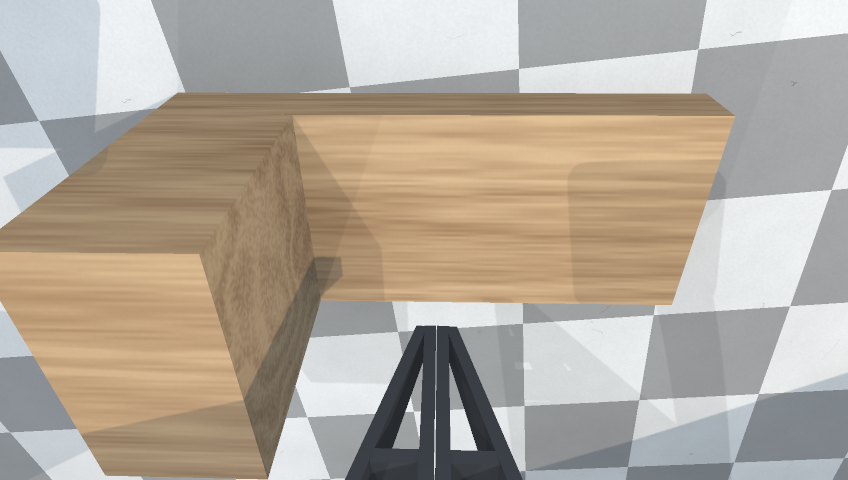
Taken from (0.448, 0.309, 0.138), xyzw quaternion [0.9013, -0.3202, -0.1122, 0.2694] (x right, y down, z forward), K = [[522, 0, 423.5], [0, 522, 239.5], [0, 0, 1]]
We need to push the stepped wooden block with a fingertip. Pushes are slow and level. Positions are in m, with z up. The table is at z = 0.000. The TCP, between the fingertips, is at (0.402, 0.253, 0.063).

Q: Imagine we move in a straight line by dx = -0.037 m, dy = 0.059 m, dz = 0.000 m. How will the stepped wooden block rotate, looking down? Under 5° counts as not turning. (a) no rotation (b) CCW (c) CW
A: b

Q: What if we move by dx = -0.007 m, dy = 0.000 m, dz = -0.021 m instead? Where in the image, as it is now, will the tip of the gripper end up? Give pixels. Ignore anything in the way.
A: (413, 287)

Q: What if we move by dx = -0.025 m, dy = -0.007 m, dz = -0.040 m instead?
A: (385, 290)

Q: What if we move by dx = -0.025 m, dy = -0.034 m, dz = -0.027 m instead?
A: (442, 378)

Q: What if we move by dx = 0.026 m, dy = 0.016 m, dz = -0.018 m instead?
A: (489, 167)

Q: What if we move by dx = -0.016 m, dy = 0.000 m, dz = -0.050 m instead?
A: (394, 238)

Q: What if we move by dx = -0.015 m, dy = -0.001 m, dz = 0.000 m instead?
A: (382, 374)
